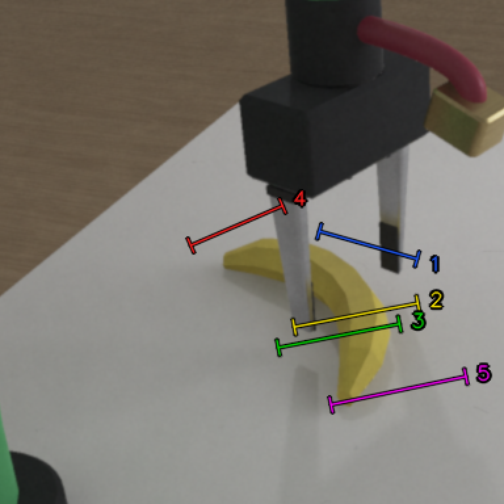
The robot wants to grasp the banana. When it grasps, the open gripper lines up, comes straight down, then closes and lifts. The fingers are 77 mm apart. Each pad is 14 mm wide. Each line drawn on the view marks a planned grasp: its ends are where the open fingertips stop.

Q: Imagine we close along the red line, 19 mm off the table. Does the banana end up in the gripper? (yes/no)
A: no
